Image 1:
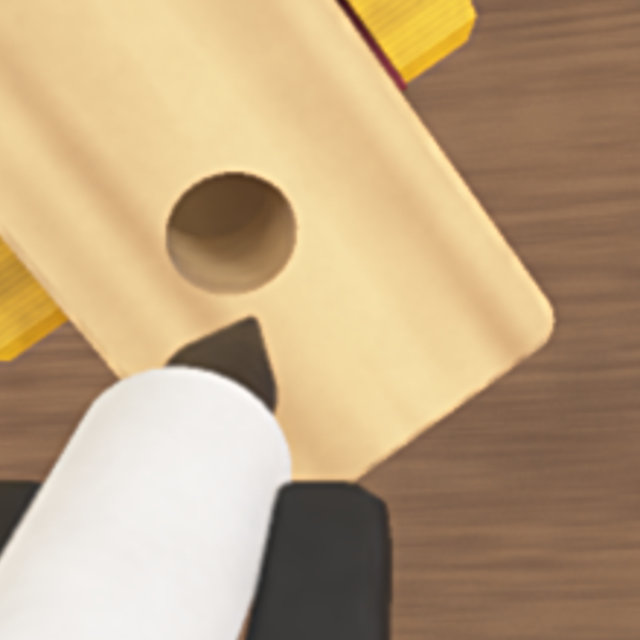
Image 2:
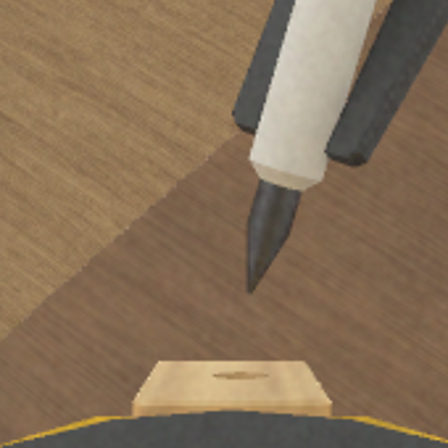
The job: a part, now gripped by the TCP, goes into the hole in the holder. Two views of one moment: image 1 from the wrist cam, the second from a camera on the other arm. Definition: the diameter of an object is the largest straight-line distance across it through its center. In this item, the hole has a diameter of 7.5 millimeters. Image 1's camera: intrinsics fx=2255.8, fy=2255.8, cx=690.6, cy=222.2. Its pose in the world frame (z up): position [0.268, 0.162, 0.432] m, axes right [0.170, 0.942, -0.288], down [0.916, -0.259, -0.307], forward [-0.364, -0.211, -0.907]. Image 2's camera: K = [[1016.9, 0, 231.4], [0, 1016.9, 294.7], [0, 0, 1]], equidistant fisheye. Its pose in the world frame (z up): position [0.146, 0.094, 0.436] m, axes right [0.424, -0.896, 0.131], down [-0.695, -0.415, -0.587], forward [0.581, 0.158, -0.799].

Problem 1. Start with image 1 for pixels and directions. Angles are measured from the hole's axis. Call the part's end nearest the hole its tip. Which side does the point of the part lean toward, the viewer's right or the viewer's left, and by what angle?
The viewer's right, 18°
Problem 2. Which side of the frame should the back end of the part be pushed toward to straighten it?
Right
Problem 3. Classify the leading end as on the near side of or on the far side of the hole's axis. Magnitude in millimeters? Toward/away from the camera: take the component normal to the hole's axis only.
far side, 1 mm
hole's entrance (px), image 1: (231, 234)
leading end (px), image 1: (251, 323)
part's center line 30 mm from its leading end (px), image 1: (115, 609)
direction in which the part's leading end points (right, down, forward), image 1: [0.00, -0.34, 0.94]
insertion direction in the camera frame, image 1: [-0.32, -0.31, 0.90]
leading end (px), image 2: (248, 292)
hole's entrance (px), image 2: (240, 375)
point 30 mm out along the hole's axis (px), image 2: (240, 149)
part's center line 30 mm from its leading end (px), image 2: (313, 74)
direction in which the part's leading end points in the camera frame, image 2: [-0.28, 0.94, 0.20]
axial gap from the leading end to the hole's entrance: 11 mm
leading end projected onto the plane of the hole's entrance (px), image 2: (248, 374)
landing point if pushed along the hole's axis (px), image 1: (224, 255)
